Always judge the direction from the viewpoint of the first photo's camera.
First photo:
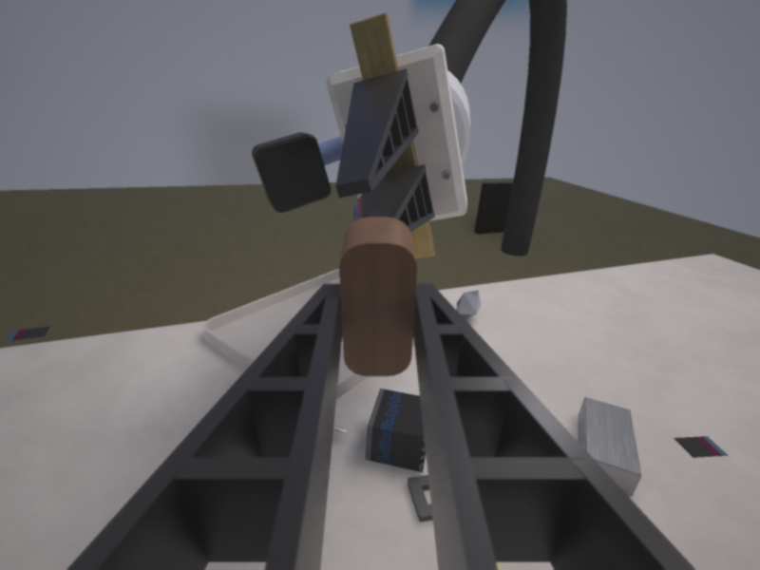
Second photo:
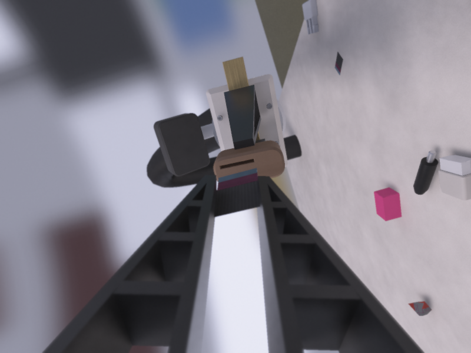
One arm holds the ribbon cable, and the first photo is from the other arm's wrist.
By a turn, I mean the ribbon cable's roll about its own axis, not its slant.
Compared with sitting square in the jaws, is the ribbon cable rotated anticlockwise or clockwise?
clockwise
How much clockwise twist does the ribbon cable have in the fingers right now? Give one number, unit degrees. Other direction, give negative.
18
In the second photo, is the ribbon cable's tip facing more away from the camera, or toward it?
away
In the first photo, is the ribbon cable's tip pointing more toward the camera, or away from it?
toward
